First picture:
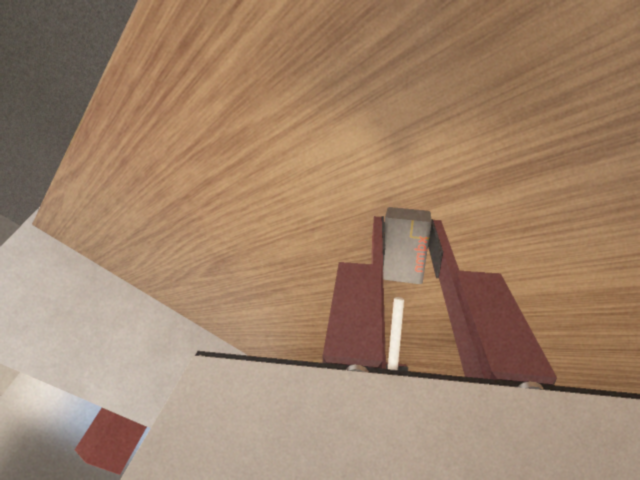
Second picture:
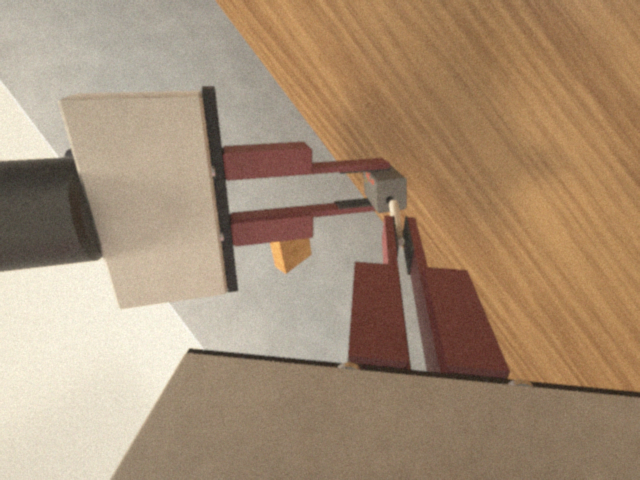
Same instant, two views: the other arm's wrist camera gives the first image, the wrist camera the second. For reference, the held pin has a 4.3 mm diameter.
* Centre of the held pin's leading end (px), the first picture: (399, 298)
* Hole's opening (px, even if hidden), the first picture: (396, 274)
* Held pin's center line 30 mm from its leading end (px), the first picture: (393, 363)
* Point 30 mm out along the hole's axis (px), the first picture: (389, 332)
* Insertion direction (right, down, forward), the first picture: [0.04, -0.93, -0.36]
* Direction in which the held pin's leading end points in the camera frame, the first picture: [0.07, -0.99, -0.11]
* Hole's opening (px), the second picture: (389, 199)
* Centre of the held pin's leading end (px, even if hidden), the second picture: (393, 203)
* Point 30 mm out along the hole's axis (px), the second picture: (409, 223)
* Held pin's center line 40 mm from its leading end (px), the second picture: (398, 239)
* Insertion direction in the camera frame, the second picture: [-0.16, -0.45, 0.88]
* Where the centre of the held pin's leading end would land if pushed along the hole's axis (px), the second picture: (387, 196)
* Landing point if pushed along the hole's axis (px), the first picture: (401, 276)
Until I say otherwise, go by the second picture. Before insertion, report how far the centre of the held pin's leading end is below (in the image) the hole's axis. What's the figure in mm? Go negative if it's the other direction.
-2
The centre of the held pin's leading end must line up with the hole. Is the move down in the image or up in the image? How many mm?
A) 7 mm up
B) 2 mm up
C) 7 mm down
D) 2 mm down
D
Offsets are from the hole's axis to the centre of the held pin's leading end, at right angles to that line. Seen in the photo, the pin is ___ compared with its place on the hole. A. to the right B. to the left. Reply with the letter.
B
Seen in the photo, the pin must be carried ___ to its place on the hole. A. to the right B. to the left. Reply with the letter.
A
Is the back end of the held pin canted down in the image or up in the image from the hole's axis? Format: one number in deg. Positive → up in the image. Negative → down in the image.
0
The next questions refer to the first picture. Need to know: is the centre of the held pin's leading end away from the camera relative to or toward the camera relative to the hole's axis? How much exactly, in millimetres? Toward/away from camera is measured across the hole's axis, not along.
Toward, 1 mm
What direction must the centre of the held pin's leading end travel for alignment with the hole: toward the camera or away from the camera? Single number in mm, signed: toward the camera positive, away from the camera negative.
-1
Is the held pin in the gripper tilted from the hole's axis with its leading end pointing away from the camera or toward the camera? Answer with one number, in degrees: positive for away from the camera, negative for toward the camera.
+15
